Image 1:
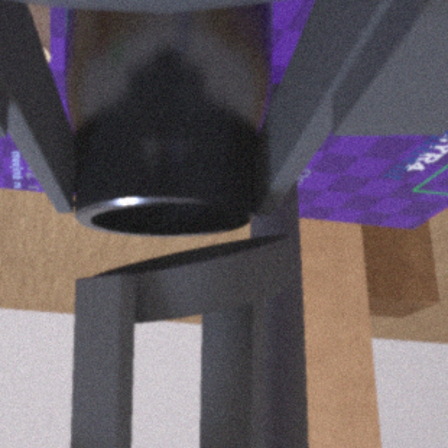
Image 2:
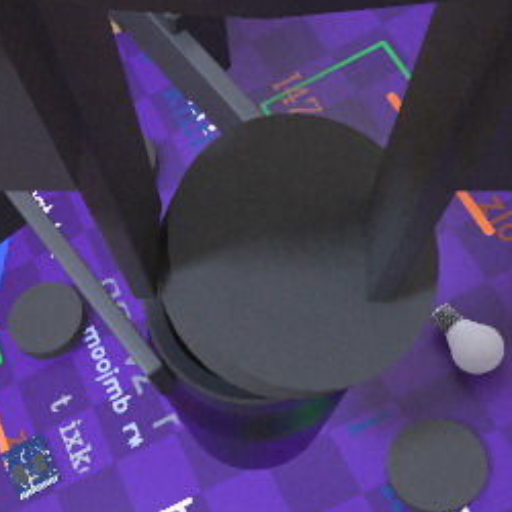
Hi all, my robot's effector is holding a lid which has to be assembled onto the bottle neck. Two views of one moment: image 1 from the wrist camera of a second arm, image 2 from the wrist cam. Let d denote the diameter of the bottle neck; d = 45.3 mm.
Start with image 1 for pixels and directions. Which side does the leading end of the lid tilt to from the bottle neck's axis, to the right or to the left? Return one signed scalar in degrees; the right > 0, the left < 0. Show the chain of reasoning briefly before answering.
Leading end at (186, 255)
10 mm back along its center line: (194, 293)
If it were straight, that would be at (186, 294)
The difference has a component of 8.7 px to the right
At about 3.93 px/mm, that's 8.7 / 3.93 = 2.2 mm
Its back end leans asin(2.2 / 10) = 13° that way, so its leading end points to the left
=> -13
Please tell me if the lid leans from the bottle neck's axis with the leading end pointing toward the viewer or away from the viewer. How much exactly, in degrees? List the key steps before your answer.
If it were straight, the lid would be seen about 82° from end-on
It's seen about 94° from end-on
Its back end leans 94 - 82 = 12° away from the viewer, so its leading end points toward the viewer
=> 12 degrees toward
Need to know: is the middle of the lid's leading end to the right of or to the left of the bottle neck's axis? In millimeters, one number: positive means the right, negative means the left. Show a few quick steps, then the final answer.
Leading end at (186, 255), bottle neck at (162, 222)
Gap along the axis ≈ 8.2 mm
Pushed straight on, it lands at (187, 224)
Its miss has a component of 25.3 px to the right
Scale that way ≈ 3.93 px/mm
Offset = 25.3 / 3.93 = 6.4 mm
=> 6.4
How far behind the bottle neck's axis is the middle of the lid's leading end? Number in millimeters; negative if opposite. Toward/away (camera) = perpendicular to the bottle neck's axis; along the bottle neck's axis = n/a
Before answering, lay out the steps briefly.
Image 1: leading end at (186, 255), bottle neck at (162, 222)
Image 2: leading end at (286, 268), bottle neck at (253, 293)
Let g be the gap along the axis, d the offset away from image 1's camera, and s the offset to the right in image 1
s ≈ 6.4 mm
In image 1 it looks 8.4 mm out along the axis: 0.98 g + 0.2 d = 8.4
In image 2 it looks 4.8 mm out along the axis: 0.29 g - 0.74 d + 0.61 s = 4.8
Solving: g = 8.2 mm, d = 2.0 mm
=> 2.0
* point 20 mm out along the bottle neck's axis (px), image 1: (160, 300)
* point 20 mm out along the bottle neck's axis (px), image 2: (253, 260)
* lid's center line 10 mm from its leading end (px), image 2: (305, 251)
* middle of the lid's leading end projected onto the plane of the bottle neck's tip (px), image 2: (285, 281)
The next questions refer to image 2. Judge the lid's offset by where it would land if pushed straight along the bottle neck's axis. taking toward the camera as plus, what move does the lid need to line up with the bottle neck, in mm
+2.9 mm
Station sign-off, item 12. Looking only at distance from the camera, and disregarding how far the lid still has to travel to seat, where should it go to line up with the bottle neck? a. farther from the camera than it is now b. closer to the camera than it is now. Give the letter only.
b
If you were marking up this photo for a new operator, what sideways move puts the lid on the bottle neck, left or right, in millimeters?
Left, 6.1 mm
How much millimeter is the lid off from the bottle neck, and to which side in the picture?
6.1 mm to the right
